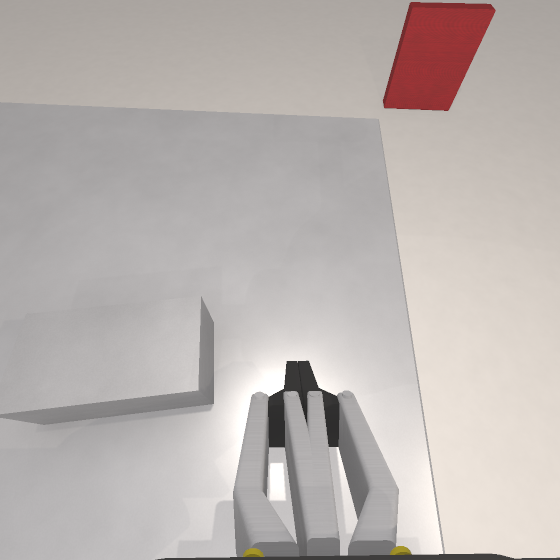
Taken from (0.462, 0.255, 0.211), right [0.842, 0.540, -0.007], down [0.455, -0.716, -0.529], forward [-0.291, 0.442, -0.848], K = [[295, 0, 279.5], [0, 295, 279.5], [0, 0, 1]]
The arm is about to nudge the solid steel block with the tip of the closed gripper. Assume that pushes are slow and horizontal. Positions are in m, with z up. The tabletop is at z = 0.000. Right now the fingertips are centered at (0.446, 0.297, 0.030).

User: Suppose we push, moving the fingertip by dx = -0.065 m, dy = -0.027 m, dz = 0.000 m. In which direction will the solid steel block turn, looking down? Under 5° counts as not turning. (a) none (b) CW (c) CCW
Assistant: a

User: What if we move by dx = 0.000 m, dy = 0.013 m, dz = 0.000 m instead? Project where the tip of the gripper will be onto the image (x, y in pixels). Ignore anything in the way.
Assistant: (308, 359)

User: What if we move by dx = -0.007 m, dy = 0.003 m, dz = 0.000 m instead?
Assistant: (291, 367)

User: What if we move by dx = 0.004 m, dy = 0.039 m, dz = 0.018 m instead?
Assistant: (337, 317)
